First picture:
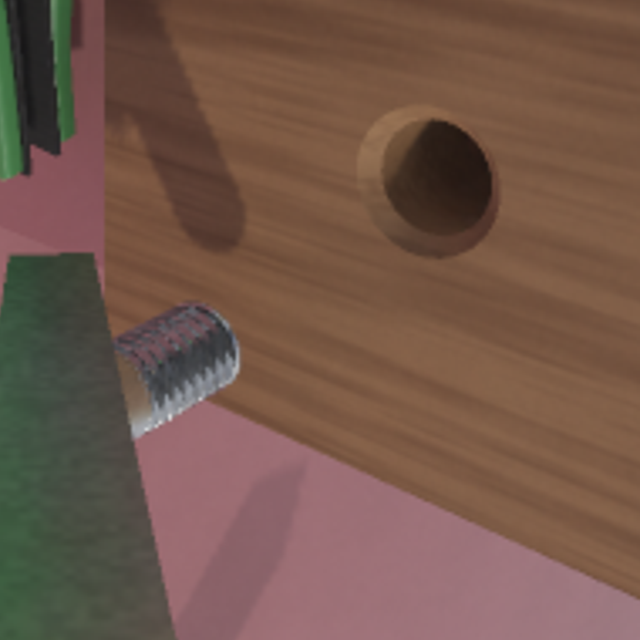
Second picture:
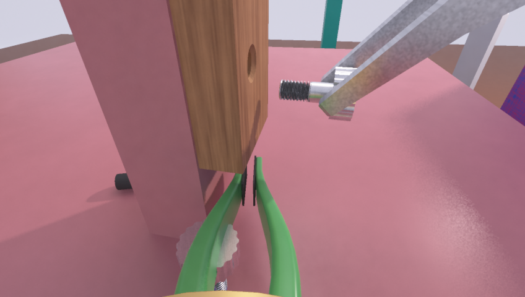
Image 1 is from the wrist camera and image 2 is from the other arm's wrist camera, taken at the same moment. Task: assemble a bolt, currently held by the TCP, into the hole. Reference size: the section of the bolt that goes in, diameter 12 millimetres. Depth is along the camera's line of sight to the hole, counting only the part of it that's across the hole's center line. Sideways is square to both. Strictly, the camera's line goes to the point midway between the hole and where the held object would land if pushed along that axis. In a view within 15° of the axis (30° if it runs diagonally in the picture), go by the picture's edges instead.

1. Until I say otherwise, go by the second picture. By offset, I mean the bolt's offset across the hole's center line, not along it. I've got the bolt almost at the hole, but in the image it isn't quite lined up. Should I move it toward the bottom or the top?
top

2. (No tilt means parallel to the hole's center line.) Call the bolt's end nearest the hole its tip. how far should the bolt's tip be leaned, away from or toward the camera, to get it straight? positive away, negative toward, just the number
-2°

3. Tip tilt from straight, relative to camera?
2° away from the camera.

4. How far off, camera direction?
29.5 mm too far from the camera.
